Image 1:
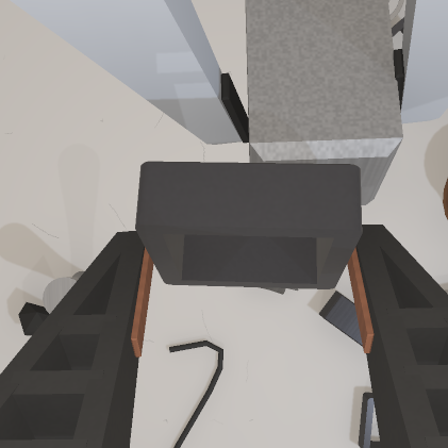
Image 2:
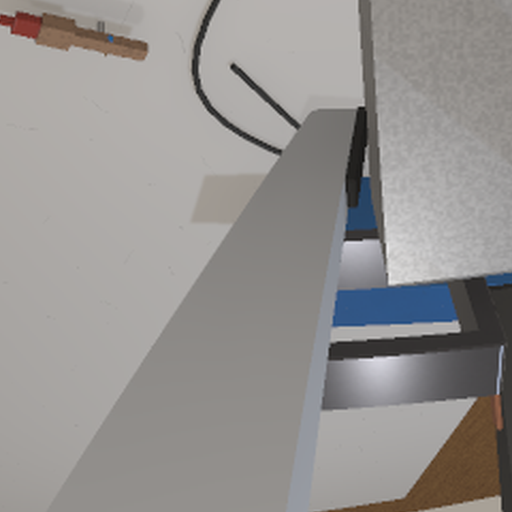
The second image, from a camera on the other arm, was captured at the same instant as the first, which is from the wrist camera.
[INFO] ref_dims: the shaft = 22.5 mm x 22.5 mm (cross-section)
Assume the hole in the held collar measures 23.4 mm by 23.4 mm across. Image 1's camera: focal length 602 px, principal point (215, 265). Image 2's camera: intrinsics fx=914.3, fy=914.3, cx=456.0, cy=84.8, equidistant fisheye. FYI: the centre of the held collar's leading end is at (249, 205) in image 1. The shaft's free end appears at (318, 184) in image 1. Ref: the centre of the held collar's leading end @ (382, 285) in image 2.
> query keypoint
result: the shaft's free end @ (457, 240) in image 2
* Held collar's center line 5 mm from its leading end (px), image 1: (248, 234)
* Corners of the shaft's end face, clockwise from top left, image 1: (263, 161), (387, 156), (365, 205), (261, 208)
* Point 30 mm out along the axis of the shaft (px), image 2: (460, 388)
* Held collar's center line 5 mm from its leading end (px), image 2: (383, 312)
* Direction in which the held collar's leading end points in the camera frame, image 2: [0.04, -0.91, -0.42]
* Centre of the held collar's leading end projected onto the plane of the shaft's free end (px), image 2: (381, 260)
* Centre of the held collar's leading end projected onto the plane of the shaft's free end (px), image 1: (249, 179)
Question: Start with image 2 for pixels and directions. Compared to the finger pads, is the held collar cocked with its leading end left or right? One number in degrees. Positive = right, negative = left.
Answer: 3
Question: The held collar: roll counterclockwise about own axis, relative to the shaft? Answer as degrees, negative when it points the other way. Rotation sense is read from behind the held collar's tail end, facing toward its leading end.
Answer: 0
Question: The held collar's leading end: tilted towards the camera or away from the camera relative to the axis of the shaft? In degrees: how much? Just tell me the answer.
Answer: 0°
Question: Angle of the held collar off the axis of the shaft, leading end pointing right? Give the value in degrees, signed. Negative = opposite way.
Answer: 3
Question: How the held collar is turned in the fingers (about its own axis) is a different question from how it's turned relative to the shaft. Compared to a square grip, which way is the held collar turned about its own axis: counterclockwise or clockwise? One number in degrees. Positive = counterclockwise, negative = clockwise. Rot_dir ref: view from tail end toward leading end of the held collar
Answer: 0
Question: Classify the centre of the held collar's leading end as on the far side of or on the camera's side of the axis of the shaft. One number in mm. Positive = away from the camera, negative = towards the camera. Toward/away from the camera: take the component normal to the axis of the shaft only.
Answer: -4
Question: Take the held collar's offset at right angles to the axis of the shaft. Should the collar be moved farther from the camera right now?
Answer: Yes
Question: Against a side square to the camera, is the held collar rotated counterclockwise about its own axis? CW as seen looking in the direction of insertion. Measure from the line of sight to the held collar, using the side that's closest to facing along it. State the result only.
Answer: No
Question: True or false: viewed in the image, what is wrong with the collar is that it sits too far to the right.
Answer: False
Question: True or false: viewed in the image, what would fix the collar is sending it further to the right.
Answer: True
